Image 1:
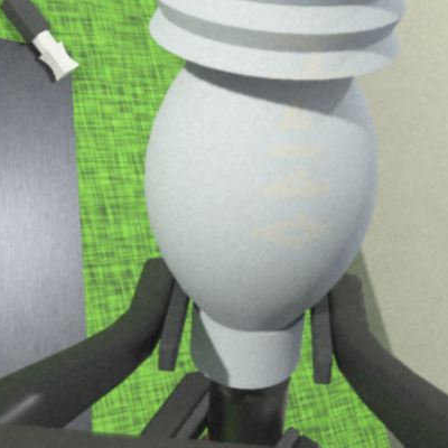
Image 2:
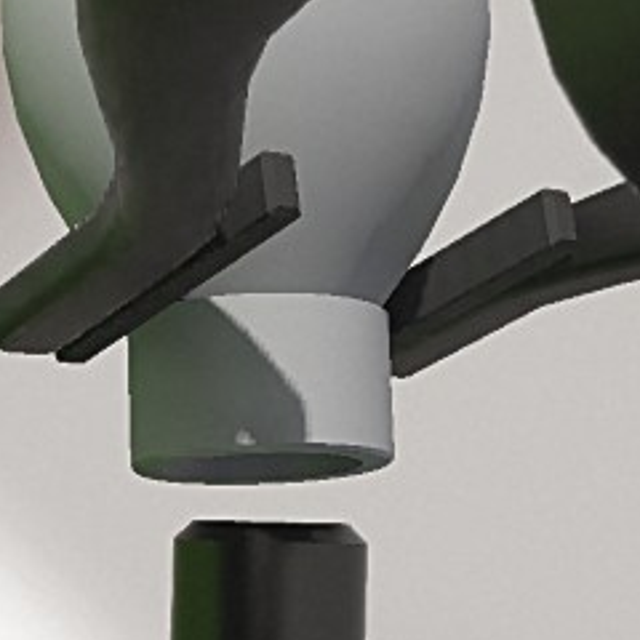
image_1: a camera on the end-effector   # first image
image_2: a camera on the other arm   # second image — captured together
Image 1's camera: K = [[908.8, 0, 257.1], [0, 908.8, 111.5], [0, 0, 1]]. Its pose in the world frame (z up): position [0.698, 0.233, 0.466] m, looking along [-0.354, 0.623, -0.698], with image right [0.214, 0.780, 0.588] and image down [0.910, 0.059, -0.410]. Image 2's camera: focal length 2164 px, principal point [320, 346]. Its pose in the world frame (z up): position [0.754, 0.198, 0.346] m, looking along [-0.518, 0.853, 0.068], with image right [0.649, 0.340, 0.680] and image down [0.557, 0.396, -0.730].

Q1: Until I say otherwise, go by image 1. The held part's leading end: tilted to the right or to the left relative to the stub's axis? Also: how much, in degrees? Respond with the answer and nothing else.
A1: 0 degrees
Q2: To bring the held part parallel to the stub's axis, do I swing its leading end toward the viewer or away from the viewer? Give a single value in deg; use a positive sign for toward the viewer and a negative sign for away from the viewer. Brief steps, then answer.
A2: If it were straight, the held part would be seen about 44° from end-on
It's seen about 52° from end-on
Its back end leans 52 - 44 = 8° away from the viewer, so its leading end points toward the viewer
Answer: -8
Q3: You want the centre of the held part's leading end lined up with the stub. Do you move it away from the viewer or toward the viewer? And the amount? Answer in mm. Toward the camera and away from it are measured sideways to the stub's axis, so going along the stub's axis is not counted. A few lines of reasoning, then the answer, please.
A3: Image 1: leading end at [244, 352], stub at [251, 365]
Image 2: leading end at [263, 467], stub at [271, 521]
Let g be the gap along the axis, d the offset away from image 1's camera, and s the offset to the right in image 1
s ≈ -1.3 mm
In image 1 it looks 1.9 mm out along the axis: 0.69 g + 0.73 d = 1.9
In image 2 it looks 3.6 mm out along the axis: 1.0 g = 3.6
Solving: g = 3.6 mm, d = -0.8 mm
Answer: 0.8 mm away
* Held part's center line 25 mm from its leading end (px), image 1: [257, 217]
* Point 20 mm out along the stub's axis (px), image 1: [259, 272]
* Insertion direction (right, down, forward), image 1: [-0.07, 0.85, 0.52]
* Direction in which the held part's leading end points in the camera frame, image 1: [-0.08, 0.91, 0.40]
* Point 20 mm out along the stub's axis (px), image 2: [279, 228]
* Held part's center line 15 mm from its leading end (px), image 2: [255, 250]
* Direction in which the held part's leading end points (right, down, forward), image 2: [0.04, 0.98, -0.19]
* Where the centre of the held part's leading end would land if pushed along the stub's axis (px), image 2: [261, 521]
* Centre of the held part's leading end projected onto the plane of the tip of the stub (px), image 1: [243, 368]
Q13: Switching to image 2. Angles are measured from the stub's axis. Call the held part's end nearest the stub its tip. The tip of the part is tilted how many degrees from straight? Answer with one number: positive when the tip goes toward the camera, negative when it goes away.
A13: +7°
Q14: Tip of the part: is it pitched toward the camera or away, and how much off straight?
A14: Toward, 7°
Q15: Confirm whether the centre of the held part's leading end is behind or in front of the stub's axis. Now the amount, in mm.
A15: 1.3 mm in front
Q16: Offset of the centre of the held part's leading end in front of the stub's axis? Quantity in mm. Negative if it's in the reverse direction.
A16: 1.3
